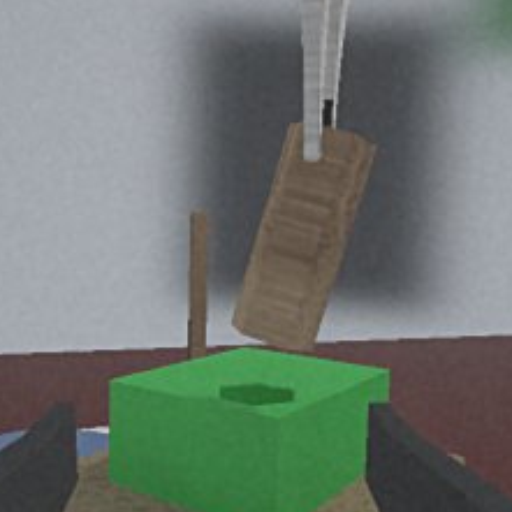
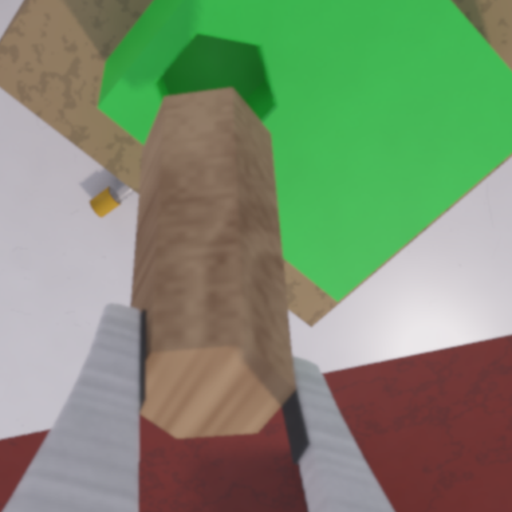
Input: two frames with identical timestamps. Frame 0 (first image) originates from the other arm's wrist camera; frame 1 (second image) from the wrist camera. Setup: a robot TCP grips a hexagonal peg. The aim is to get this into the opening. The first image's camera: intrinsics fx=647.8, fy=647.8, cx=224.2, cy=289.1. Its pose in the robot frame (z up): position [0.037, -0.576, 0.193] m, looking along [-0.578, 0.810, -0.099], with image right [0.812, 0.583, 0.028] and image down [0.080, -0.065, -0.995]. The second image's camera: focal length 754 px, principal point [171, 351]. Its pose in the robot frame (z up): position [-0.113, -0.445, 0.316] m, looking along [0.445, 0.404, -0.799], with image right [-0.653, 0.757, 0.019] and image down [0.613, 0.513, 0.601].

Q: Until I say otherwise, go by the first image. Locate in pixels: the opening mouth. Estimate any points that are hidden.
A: [255, 393]

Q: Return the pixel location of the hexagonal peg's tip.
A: [270, 337]

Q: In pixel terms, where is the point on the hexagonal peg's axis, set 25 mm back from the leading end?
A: [293, 264]

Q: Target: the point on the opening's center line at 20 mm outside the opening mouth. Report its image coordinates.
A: [257, 334]

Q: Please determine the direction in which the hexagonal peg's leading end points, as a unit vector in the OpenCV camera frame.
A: [-0.28, 0.95, 0.11]

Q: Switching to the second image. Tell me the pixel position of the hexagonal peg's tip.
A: [205, 141]

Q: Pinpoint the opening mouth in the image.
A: [216, 94]

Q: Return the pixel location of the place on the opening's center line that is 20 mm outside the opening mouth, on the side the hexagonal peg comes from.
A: [222, 125]

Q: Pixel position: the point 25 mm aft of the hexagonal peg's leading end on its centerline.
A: [206, 218]

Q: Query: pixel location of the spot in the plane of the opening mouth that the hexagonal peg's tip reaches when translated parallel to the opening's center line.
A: [201, 110]

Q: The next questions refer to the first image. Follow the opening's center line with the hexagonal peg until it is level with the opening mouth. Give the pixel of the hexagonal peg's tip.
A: [268, 396]

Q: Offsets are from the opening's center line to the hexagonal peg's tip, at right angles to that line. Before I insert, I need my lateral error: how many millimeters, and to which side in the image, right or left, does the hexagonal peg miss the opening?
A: 4.3 mm, right

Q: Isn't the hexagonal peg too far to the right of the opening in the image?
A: Yes

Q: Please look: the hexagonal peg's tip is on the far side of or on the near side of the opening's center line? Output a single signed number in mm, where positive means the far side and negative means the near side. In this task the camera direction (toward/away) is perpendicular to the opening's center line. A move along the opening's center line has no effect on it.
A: -2.9

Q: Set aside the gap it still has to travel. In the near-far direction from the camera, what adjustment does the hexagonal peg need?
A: Move it farther from the camera.

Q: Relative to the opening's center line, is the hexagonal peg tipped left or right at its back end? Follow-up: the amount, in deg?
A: 15° right

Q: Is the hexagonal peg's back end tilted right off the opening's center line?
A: Yes

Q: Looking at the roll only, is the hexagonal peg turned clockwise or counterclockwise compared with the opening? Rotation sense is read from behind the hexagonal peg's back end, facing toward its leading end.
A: Counterclockwise
